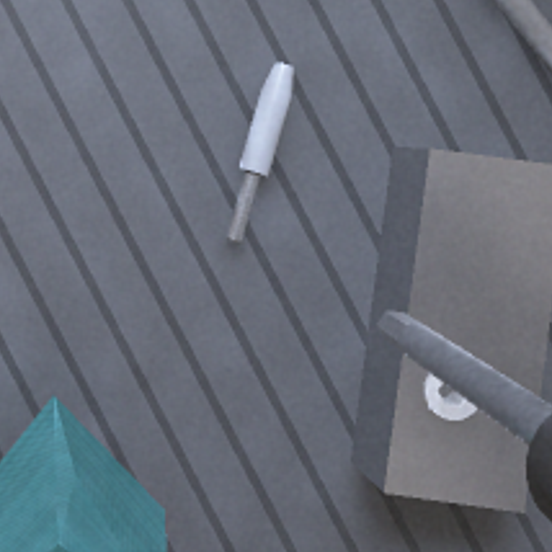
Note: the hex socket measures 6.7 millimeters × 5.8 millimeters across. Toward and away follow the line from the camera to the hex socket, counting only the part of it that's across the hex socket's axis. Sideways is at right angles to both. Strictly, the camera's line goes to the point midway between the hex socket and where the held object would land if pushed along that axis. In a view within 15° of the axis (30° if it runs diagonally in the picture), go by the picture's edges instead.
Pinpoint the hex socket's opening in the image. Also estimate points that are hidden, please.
(454, 392)
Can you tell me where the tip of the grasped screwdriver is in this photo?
(392, 325)
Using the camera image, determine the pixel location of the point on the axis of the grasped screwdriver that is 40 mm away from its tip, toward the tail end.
(504, 401)
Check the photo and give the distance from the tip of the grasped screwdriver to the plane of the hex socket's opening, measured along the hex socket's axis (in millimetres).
56 mm
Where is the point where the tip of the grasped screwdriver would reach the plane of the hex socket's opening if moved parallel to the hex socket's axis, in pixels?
(298, 278)
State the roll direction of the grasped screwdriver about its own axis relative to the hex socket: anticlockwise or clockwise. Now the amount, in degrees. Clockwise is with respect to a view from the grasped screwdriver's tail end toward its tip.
Anticlockwise, 8 deg
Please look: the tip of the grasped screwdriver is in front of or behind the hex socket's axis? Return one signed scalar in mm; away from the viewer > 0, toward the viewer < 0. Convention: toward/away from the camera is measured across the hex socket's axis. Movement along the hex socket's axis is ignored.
-43
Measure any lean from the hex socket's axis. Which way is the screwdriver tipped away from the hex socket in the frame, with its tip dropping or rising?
rising
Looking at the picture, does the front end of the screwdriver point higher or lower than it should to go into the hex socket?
higher
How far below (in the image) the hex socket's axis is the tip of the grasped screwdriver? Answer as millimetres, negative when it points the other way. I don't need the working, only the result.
-6
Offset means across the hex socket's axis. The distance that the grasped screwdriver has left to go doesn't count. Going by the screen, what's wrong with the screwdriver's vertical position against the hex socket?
It's high
